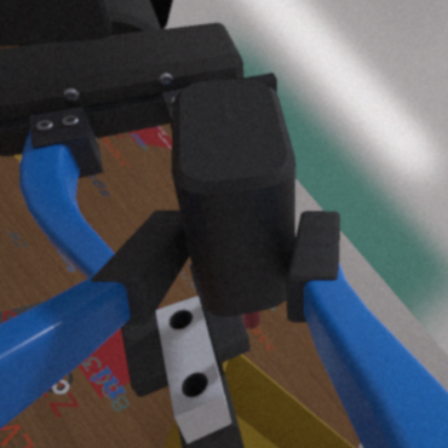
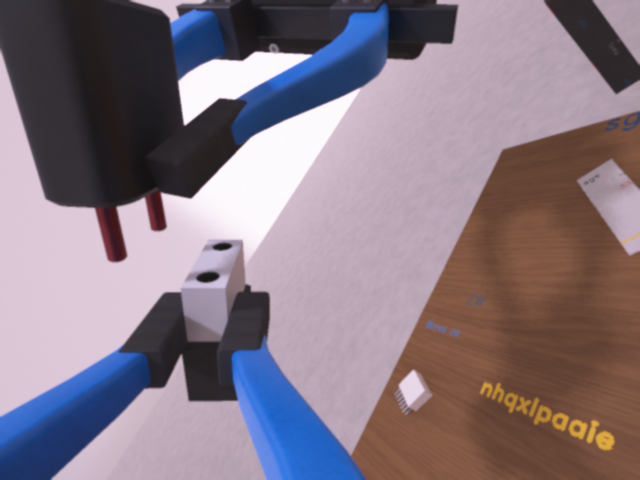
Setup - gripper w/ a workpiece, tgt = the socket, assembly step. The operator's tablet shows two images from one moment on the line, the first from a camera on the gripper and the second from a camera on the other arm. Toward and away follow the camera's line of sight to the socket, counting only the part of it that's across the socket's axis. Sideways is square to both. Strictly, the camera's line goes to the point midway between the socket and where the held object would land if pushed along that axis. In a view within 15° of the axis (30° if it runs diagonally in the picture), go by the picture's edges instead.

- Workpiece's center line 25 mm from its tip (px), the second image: (120, 147)
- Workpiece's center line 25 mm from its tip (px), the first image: (241, 227)
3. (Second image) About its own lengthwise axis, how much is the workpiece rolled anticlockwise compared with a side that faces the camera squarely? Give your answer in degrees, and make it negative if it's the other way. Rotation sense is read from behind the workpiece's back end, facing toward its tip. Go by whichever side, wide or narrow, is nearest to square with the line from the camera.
-35
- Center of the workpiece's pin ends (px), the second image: (140, 243)
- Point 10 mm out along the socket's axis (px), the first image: (180, 329)
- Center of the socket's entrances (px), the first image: (187, 350)
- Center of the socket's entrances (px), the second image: (215, 260)
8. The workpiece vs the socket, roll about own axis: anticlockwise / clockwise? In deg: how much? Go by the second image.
Clockwise, 10 deg
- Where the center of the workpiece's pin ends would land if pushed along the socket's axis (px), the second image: (145, 269)
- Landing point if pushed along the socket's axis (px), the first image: (250, 307)
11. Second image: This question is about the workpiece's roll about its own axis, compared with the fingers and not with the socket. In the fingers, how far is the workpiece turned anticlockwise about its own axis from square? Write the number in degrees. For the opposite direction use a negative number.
+15
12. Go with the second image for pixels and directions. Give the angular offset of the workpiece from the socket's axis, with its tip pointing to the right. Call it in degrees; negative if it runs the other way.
+2
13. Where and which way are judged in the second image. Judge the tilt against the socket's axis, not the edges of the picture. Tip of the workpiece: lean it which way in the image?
Left
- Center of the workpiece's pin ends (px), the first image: (248, 290)
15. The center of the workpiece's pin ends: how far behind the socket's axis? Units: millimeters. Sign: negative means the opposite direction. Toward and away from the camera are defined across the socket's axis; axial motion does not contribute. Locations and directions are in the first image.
+6
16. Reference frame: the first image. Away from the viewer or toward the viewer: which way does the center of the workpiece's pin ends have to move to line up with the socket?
Toward
